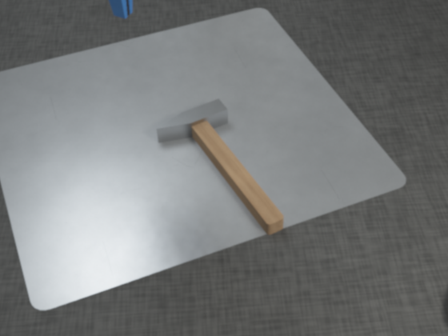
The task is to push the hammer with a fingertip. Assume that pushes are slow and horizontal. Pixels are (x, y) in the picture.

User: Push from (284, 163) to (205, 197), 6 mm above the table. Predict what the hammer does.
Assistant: It slides, and turns clockwise by about 30° (seen from above).
